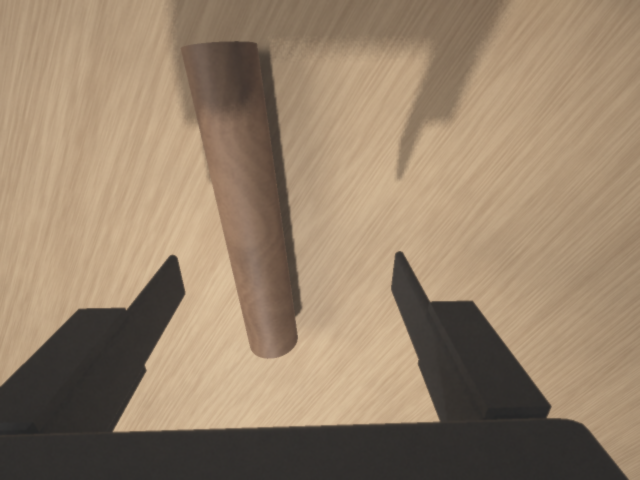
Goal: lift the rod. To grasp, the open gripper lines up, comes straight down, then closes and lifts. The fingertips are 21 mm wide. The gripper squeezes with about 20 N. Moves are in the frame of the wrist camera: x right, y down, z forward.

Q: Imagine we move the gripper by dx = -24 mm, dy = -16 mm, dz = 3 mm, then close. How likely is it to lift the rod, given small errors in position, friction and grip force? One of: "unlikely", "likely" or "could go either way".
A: unlikely

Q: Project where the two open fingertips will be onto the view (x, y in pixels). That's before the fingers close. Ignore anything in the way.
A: [131, 237] and [336, 234]

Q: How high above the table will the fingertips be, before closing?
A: 37 mm
